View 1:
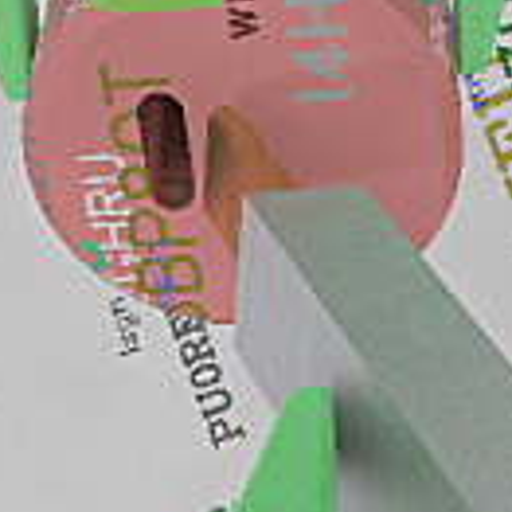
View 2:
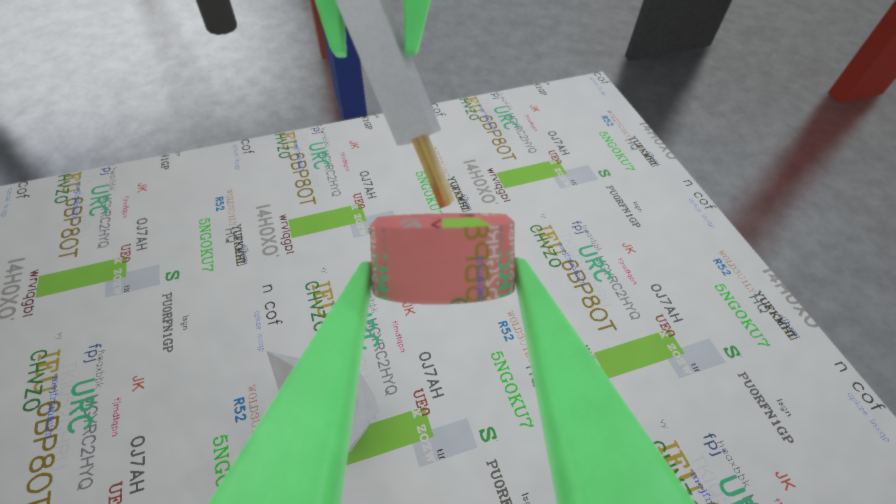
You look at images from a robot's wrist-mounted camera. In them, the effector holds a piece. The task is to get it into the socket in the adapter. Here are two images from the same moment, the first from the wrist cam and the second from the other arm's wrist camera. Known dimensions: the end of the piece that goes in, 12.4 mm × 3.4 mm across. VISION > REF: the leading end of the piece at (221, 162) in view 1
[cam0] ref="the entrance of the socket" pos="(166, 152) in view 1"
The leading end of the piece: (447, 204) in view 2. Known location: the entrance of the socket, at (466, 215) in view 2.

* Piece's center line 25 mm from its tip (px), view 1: (313, 289)
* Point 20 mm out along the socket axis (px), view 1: (152, 273)
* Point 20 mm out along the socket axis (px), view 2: (465, 147)
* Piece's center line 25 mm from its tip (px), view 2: (414, 123)
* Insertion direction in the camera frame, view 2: [0.02, 0.99, 0.12]
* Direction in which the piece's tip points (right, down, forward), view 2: [0.38, 0.91, 0.16]
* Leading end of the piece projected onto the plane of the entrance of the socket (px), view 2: (447, 216)
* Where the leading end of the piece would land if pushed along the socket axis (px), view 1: (223, 142)
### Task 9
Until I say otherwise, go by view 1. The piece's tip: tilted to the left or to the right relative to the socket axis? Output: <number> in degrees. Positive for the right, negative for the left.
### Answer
-20
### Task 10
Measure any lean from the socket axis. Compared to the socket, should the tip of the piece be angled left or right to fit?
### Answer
Right.
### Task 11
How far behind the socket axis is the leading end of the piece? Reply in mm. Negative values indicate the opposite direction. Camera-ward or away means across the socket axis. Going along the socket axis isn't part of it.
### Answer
-1.9
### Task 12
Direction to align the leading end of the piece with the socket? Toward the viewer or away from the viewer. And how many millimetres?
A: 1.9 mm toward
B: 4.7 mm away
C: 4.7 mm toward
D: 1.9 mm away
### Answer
D
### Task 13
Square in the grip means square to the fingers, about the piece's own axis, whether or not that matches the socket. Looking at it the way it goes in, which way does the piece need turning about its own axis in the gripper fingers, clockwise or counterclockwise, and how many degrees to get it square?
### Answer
10° counterclockwise
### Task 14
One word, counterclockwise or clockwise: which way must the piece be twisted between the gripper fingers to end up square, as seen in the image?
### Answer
counterclockwise
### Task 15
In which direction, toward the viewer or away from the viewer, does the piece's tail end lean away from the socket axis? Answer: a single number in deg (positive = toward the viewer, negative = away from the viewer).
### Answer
8
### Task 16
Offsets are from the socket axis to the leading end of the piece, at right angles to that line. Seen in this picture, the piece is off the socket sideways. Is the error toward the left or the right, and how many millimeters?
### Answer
Toward the right, 5.3 mm
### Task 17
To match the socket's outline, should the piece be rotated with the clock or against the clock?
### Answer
against
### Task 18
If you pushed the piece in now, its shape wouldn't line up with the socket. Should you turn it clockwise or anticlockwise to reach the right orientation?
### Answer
Turn it anticlockwise.
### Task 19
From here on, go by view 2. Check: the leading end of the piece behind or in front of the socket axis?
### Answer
In front
